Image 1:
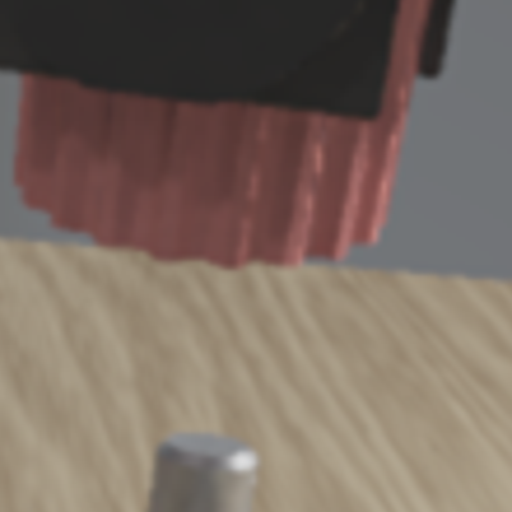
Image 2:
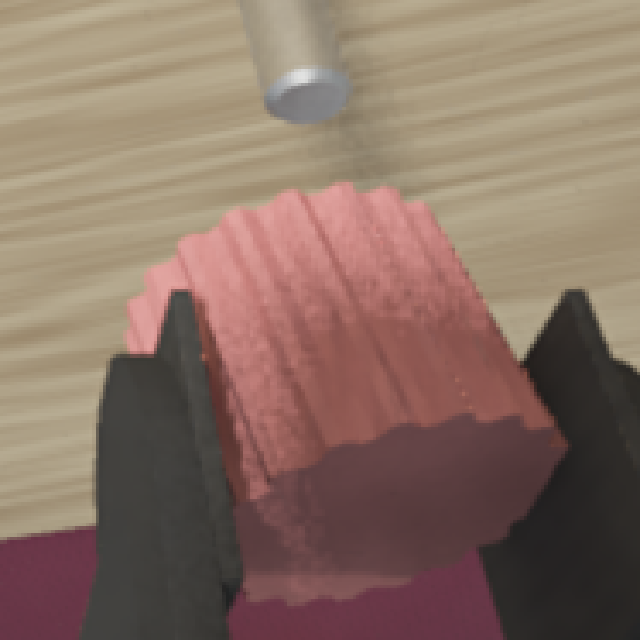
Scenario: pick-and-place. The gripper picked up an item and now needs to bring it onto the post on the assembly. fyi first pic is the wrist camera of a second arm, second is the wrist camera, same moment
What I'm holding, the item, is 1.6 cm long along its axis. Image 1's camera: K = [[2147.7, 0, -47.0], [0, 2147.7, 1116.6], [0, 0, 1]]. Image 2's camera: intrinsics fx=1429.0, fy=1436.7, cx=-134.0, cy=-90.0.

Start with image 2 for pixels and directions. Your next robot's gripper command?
Swing the item's rear end 10° left, pivoting on its leading end. Shift the item 5.0 mm right and 1.9 mm closer to the camera. Then guide it straight on.
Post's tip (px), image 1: (208, 443)
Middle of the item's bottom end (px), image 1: (198, 196)
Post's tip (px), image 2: (309, 103)
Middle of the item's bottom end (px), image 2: (283, 289)
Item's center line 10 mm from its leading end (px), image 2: (344, 425)
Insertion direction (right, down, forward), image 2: [0.00, -0.69, 0.72]
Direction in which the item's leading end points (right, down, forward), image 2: [-0.17, -0.65, 0.74]
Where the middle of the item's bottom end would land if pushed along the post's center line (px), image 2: (245, 133)
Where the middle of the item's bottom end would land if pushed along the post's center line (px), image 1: (168, 419)
